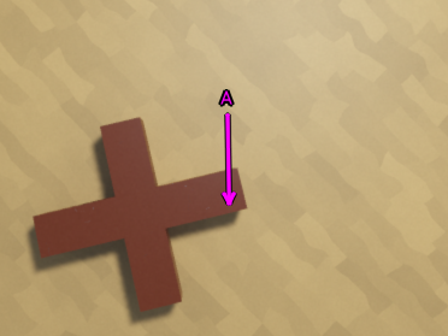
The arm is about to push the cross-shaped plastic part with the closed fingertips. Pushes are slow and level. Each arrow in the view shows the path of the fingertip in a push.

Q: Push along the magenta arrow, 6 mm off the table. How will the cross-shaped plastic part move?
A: It slides, and turns clockwise by about 20° (seen from above).
